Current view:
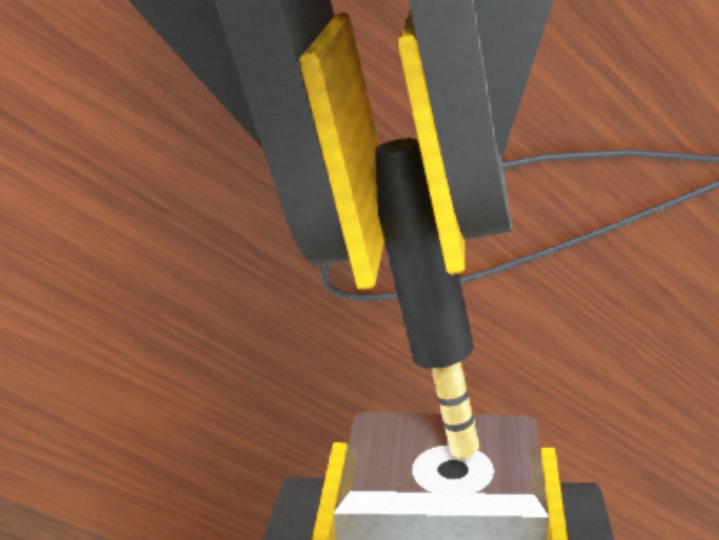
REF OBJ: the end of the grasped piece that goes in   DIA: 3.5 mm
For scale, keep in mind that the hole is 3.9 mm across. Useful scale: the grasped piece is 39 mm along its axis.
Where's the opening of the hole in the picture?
(453, 469)
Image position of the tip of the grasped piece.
(465, 451)
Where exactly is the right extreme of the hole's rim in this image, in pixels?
(469, 470)
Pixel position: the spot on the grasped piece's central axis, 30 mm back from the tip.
(414, 224)
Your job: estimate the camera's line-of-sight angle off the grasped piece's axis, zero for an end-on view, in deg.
55°
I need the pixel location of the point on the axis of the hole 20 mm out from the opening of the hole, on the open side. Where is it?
(459, 323)
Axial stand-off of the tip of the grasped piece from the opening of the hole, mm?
2.6 mm
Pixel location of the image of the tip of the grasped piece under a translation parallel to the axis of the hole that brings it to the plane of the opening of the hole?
(464, 469)
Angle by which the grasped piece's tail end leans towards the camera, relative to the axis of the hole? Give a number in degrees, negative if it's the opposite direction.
0
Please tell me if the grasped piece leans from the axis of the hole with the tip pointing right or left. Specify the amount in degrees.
right, 13°
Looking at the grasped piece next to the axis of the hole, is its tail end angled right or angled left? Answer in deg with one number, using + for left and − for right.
13
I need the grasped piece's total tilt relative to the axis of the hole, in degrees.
13°
